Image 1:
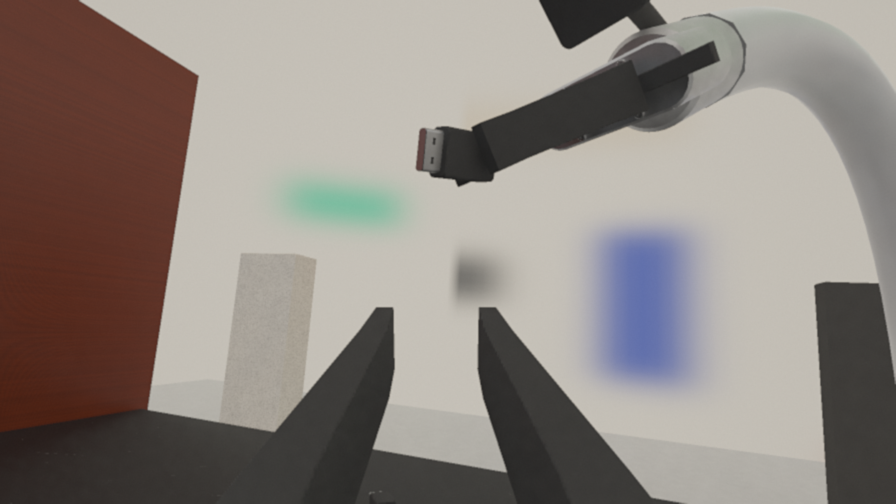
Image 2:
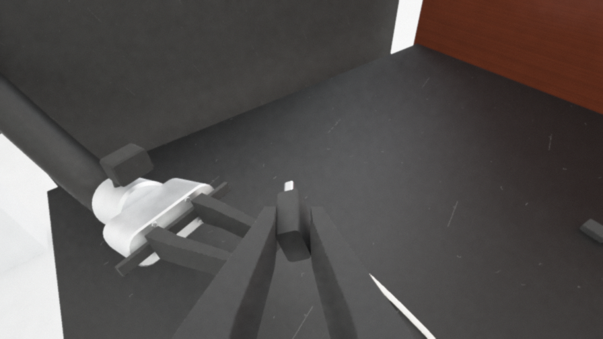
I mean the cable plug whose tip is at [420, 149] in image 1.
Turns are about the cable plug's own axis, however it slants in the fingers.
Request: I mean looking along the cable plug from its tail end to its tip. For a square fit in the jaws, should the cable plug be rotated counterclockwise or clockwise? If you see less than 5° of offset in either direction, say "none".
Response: clockwise
